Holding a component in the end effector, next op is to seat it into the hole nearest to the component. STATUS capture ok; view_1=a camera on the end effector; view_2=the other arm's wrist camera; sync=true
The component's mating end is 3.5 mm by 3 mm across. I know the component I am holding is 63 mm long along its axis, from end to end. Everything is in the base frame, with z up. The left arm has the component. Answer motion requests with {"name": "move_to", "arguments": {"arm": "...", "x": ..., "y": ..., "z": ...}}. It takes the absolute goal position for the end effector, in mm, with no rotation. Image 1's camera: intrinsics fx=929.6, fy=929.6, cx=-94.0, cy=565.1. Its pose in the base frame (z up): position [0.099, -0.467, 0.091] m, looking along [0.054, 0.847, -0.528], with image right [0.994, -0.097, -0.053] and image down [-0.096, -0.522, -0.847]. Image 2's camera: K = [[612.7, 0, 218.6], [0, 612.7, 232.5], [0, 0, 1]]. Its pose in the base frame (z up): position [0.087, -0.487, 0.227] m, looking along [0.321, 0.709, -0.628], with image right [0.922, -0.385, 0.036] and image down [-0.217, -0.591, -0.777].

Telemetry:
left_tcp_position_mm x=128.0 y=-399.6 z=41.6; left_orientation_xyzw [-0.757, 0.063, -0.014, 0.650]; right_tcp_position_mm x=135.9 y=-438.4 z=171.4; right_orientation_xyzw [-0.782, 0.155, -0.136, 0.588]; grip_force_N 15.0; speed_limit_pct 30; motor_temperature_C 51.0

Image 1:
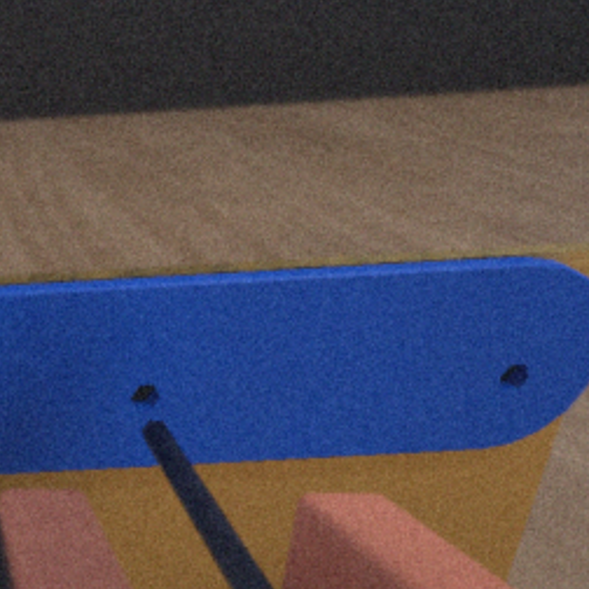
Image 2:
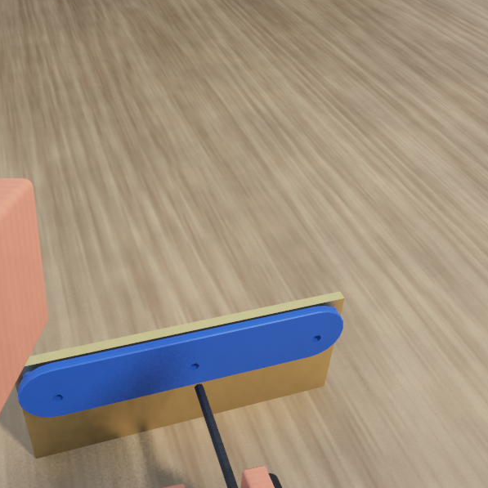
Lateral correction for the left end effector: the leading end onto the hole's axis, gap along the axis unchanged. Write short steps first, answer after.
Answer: Now at x=128.0 y=-399.6 z=41.6
Move by x=0.6 y=-0.1 z=1.5
x: 128.0 + 0.6 = 128.6
y: -399.6 - 0.1 = -399.7
z: 41.6 + 1.5 = 43.1
=> {"name": "move_to", "arguments": {"arm": "left", "x": 128.6, "y": -399.7, "z": 43.1}}
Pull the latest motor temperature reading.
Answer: 51.0 C
